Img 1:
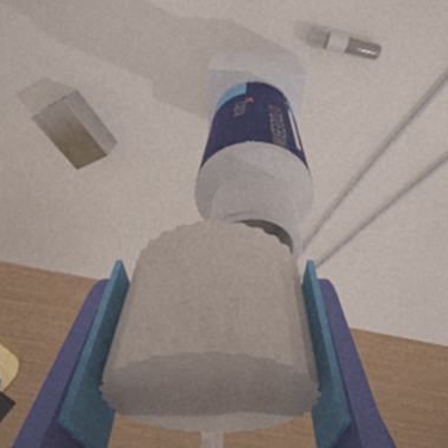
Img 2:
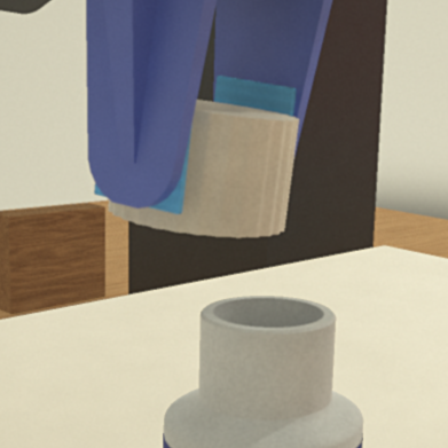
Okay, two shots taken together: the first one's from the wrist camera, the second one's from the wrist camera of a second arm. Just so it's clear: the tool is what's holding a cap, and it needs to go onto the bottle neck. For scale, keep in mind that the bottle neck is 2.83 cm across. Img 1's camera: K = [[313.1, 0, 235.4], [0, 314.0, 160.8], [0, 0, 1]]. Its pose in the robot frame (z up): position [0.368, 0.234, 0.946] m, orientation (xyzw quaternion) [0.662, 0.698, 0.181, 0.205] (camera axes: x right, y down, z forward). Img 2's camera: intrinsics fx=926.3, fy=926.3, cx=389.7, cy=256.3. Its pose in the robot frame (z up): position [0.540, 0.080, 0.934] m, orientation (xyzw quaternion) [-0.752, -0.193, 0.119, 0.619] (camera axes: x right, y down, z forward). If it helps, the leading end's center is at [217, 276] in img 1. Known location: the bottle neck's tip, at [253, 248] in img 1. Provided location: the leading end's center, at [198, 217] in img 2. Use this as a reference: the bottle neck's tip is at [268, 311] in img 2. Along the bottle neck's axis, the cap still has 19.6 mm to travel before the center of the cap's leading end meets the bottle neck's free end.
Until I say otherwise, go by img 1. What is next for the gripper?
Swing the cap's tail end 3° left and 4° towards the camera, pivoting on its leading end. Move the cap 0.9 cm right and 1.2 cm away from the camera. Then push it straight on.
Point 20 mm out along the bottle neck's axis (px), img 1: [254, 313]
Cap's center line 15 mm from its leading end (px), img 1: [213, 350]
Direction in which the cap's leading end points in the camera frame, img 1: [0.00, -0.59, 0.81]
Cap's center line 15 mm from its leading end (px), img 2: [206, 144]
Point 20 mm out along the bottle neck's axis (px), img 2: [272, 218]
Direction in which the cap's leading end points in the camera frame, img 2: [-0.15, 0.97, 0.19]
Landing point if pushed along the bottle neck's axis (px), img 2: [196, 311]
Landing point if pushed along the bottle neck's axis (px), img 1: [224, 215]
